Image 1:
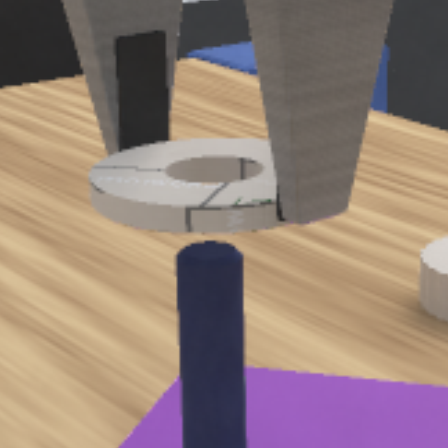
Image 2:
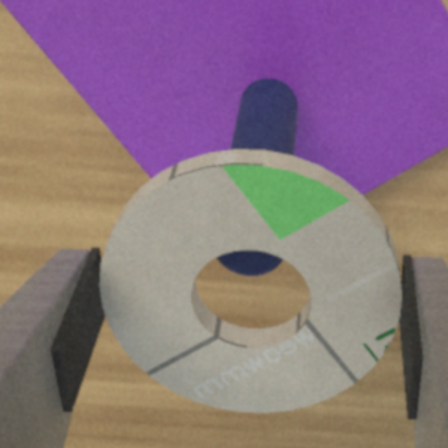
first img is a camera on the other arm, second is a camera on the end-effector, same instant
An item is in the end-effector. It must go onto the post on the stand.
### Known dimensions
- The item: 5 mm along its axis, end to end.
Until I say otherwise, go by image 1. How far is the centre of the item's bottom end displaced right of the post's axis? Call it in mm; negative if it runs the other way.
1
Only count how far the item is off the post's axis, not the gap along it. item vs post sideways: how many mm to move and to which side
1 mm, left
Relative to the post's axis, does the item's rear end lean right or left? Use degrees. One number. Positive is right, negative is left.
0
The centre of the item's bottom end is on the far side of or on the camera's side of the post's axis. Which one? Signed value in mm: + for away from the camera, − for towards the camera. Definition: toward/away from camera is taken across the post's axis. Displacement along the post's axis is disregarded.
-1
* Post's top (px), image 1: [209, 249]
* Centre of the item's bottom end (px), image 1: [215, 195]
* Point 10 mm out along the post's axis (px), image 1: [207, 192]
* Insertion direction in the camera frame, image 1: [0.01, 0.93, 0.37]
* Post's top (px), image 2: [249, 249]
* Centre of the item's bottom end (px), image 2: [253, 282]
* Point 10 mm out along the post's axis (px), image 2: [243, 286]
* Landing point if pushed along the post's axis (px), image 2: [258, 246]
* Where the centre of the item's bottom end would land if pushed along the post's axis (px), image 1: [216, 250]
